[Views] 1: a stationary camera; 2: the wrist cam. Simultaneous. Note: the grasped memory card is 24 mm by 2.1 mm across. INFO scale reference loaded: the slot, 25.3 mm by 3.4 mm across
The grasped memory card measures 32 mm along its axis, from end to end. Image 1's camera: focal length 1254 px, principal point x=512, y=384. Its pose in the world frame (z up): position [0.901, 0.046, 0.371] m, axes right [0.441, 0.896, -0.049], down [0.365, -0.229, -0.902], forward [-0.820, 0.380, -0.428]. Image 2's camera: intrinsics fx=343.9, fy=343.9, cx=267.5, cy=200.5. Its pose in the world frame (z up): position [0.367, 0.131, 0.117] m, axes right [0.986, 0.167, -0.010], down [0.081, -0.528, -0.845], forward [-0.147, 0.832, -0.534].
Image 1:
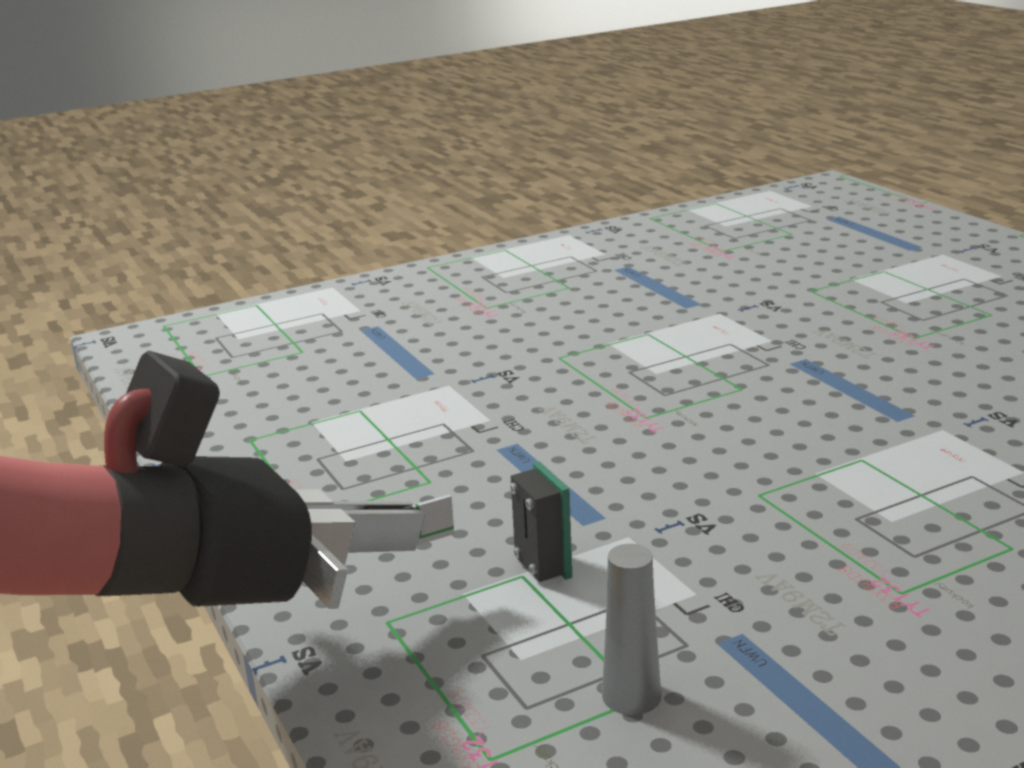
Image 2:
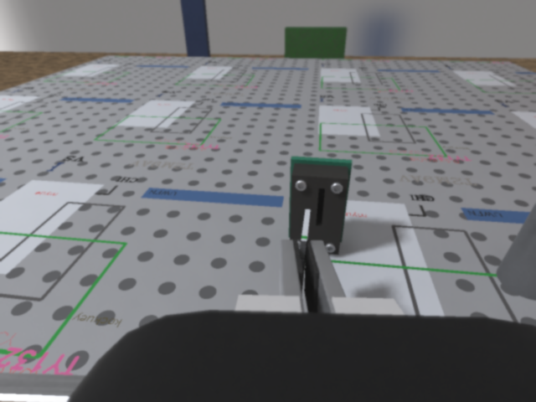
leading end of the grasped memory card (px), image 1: x=452, y=514
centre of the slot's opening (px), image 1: x=525, y=519
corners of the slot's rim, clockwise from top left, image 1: x=523, y=498, x=525, y=501, x=528, y=540, x=525, y=537
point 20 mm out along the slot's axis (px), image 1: x=492, y=529
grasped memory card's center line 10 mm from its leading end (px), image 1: x=435, y=519
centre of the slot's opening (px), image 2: x=320, y=207
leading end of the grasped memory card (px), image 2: x=306, y=231
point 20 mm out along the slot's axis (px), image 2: x=318, y=228
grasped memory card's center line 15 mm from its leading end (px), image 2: x=303, y=252
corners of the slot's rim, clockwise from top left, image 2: x=318, y=188, x=325, y=188, x=321, y=226, x=315, y=225
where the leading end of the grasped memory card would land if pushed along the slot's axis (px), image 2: x=311, y=187
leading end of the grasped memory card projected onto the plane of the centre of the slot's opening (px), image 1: x=519, y=494
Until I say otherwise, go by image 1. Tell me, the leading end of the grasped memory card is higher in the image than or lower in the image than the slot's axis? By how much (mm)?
14.0 mm higher
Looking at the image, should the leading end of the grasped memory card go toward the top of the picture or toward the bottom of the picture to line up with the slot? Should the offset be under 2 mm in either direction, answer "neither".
down
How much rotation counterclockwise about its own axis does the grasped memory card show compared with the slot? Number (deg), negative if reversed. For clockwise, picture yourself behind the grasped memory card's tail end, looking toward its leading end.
-0.9
